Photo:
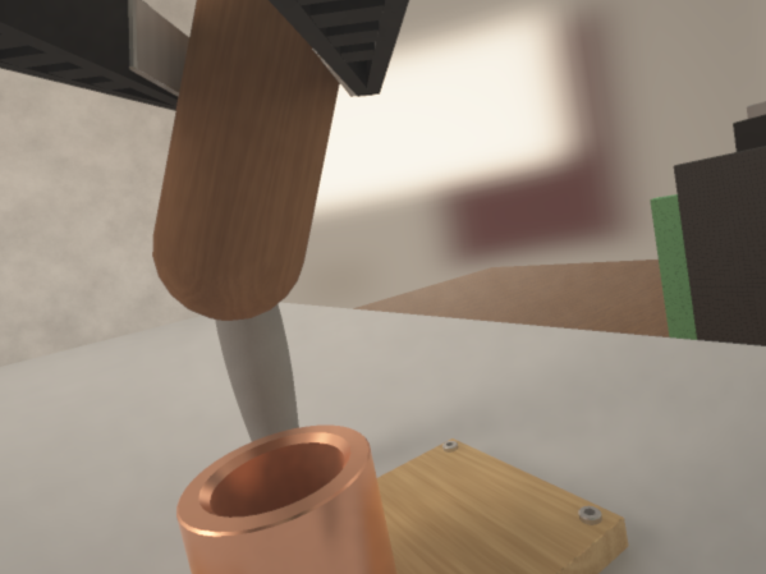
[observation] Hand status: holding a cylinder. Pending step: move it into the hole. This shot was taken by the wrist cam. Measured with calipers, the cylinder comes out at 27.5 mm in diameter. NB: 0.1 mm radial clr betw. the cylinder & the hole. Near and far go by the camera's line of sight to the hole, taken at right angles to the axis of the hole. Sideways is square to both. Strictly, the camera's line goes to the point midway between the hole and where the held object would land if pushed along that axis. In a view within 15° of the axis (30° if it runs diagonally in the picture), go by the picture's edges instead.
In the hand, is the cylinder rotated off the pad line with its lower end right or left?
Left

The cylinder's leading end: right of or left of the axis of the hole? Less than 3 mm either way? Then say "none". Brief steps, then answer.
Lower end at (219, 317), hole at (277, 468)
Gap along the axis ≈ 34.0 mm
Pushed straight in, it lands at (258, 480)
Its miss has a component of 21.7 px left
Scale that way ≈ 5.24 px/mm
Offset = 21.7 / 5.24 = 4.1 mm
Answer: Left

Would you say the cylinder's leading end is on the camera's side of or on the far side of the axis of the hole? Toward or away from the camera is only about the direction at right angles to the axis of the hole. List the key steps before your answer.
Lower end at (219, 317), hole at (277, 468)
Gap along the axis ≈ 34.0 mm
Pushed straight in, it lands at (258, 480)
Its miss has a component of 5.1 px towards the camera
Scale that way ≈ 2.18 px/mm
Offset = 5.1 / 2.18 = 2.3 mm
Answer: Camera's side
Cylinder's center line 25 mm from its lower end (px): (244, 190)
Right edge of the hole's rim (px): (340, 445)
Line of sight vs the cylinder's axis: 78°
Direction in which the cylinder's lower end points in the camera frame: [-0.20, 0.98, 0.04]
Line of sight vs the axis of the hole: 65°
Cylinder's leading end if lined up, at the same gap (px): (240, 310)
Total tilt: 23°
